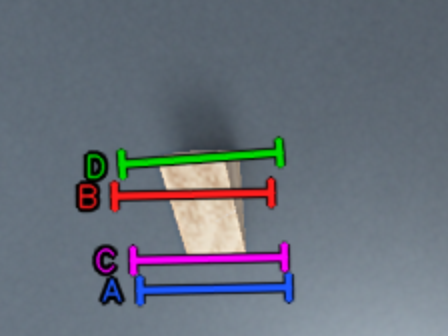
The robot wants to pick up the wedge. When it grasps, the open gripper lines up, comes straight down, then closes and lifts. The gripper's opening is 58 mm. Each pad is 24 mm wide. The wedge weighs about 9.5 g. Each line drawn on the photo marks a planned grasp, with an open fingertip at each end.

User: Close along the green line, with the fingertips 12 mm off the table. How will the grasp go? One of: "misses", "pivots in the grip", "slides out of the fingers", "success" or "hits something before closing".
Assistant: success
